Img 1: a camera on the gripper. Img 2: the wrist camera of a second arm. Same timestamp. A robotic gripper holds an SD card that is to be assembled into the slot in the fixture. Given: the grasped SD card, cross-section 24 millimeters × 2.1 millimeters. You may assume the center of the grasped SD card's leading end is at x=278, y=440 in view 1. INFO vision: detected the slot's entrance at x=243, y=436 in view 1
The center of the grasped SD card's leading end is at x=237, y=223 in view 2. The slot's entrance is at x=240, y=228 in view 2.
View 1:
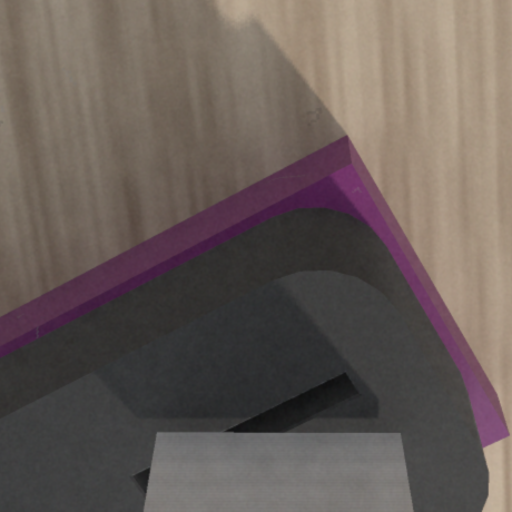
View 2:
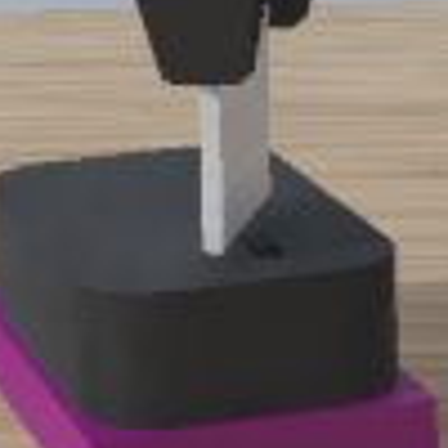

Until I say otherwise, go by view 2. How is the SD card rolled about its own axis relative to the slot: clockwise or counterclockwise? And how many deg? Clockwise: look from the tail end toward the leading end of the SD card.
Clockwise, 29°
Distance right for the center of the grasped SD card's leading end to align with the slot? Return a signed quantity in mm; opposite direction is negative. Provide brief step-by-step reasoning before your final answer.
Leading end at x=237, y=223, slot at x=240, y=228
Gap along the axis ≈ 1.6 mm
Pushed straight in, it lands at x=238, y=237
Its miss has a component of 2.7 px left
Scale that way ≈ 9.07 px/mm
Offset = 2.7 / 9.07 = 0.3 mm
Final answer: 0.3
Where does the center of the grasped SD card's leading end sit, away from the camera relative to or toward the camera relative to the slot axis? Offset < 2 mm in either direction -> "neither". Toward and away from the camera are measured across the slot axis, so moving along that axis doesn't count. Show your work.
View 2: leading end at x=237, y=223, slot at x=240, y=228
View 1: leading end at x=278, y=440, slot at x=243, y=436
Let g be the gap along the axis, d the offset away from view 2's camera, and s the offset to the right in view 2
s ≈ -0.3 mm
In view 2 it looks 0.6 mm out along the axis: 0.96 g + 0.27 d = 0.6
In view 1 it looks 3.5 mm across the axis (right is positive): -0.96 d - 0.28 s = 3.5
Solving: g = 1.6 mm, d = -3.6 mm
Final answer: Toward
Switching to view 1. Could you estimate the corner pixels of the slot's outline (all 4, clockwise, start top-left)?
x=132, y=477, x=345, y=373, x=358, y=394, x=146, y=496
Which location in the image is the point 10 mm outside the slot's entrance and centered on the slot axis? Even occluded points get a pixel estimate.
x=241, y=496
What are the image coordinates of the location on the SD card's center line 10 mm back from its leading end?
x=278, y=500
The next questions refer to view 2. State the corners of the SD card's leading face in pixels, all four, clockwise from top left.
x=252, y=194, x=270, y=195, x=222, y=254, x=203, y=253
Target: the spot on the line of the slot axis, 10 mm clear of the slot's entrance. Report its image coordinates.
x=237, y=141
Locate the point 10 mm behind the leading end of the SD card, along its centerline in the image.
x=236, y=134
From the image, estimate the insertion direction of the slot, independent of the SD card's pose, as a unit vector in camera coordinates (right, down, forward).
[0.06, 0.95, 0.32]
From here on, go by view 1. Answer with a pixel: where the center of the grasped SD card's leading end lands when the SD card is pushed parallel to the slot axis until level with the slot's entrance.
x=278, y=431
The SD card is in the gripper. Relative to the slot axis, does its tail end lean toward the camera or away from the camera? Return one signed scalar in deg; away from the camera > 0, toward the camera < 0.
-1
